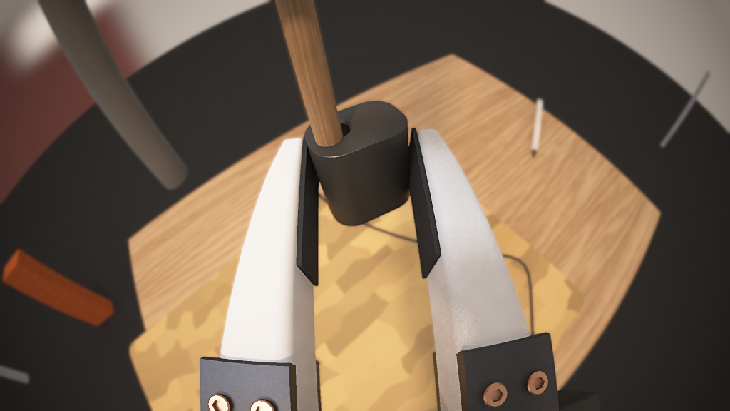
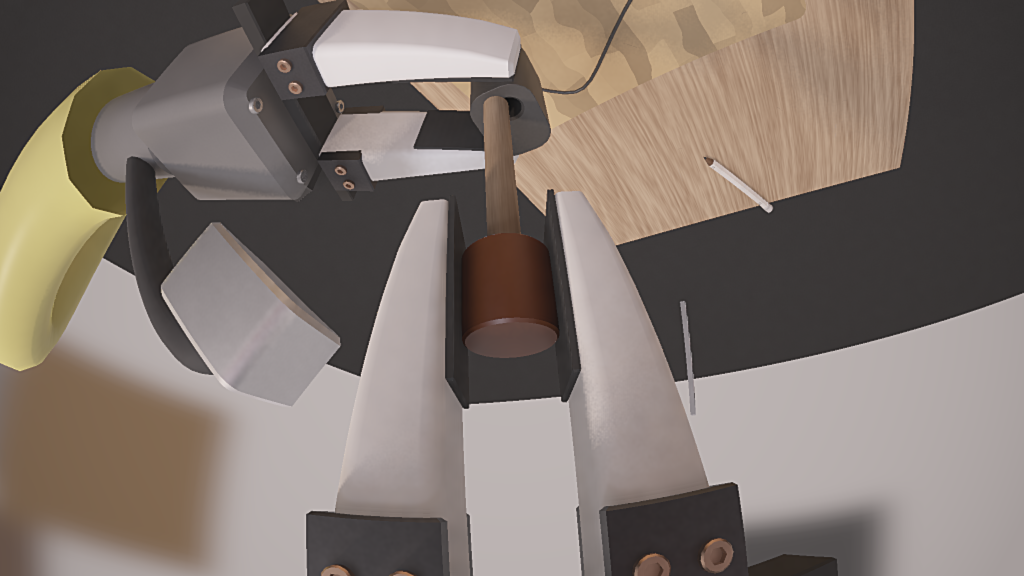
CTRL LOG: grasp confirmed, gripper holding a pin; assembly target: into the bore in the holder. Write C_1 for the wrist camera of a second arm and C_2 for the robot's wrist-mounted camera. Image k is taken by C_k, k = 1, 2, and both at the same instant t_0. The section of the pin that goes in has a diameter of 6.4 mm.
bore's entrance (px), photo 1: (335, 128)
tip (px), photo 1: (329, 137)
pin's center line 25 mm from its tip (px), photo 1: (302, 33)
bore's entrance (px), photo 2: (509, 109)
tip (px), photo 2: (495, 106)
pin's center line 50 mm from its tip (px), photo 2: (506, 267)
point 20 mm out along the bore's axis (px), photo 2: (514, 159)
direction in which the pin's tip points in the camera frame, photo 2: [-0.06, -0.87, 0.50]
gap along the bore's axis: 0.2 mm
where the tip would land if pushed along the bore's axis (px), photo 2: (495, 105)
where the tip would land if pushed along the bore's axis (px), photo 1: (329, 138)
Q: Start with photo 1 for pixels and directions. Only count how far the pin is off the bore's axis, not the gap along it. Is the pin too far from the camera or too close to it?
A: Too close to the camera, by 3.1 mm.
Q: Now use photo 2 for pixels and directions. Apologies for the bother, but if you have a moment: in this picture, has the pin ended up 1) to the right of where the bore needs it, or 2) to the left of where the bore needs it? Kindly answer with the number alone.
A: 2
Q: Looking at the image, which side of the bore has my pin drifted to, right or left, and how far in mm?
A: Left, 3.4 mm
